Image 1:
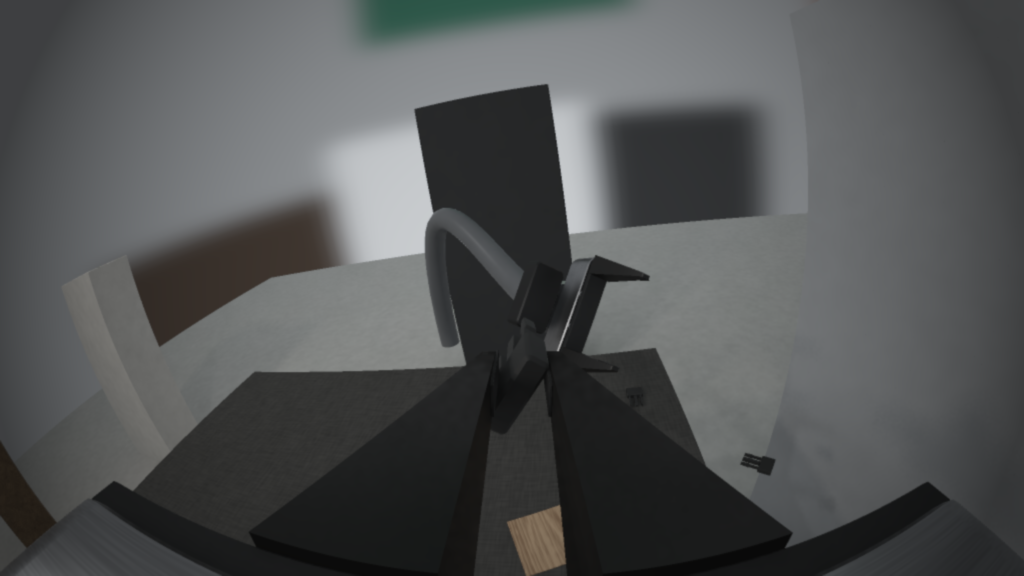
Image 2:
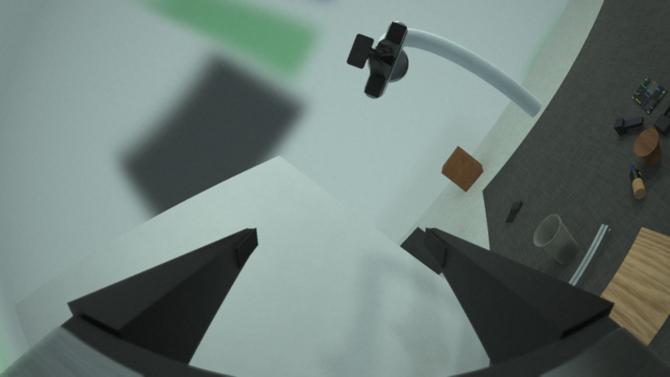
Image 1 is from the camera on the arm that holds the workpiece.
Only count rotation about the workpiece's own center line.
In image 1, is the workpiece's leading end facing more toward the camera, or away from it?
Away
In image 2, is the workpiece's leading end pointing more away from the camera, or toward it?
Toward
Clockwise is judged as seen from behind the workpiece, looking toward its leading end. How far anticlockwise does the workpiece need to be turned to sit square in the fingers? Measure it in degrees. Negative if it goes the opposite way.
29.9
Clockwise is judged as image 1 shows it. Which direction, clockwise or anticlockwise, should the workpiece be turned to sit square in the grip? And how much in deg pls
29.9 degrees anticlockwise
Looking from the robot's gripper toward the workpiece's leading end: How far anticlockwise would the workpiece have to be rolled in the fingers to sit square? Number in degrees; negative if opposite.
29.9
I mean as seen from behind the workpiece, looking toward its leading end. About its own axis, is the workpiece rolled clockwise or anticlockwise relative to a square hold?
Clockwise
